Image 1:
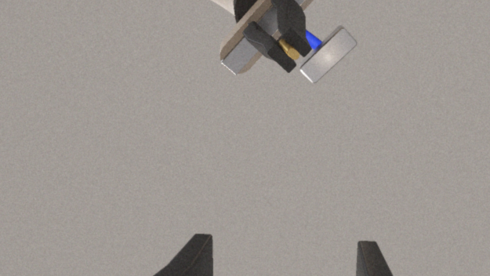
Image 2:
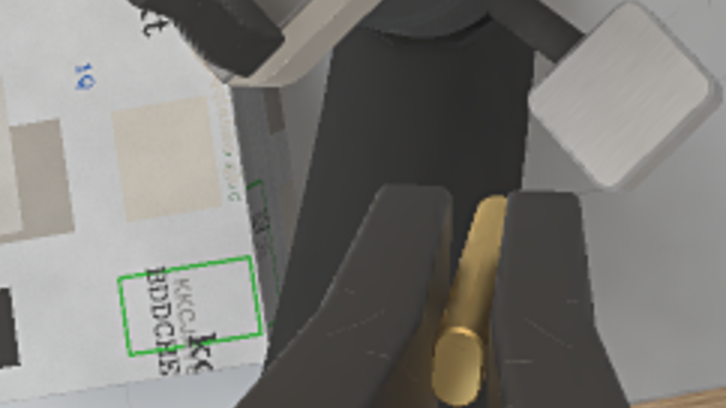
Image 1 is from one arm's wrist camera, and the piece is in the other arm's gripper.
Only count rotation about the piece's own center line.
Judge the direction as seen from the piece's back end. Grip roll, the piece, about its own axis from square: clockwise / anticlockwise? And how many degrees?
5° clockwise

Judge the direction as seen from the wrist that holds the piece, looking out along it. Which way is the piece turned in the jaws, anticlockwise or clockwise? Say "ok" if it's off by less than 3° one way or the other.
clockwise
